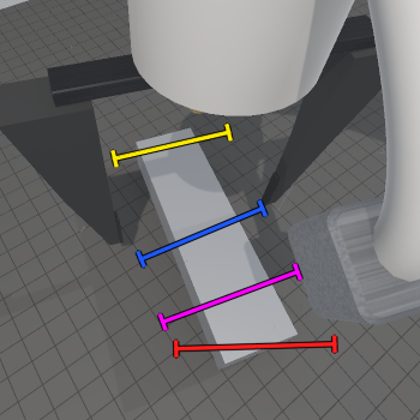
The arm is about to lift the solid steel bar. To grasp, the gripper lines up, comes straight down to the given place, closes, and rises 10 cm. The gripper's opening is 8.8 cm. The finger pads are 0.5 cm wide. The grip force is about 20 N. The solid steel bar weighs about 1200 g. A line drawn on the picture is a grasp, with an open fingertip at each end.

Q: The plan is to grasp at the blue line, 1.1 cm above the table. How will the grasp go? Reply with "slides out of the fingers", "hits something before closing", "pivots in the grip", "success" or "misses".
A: success
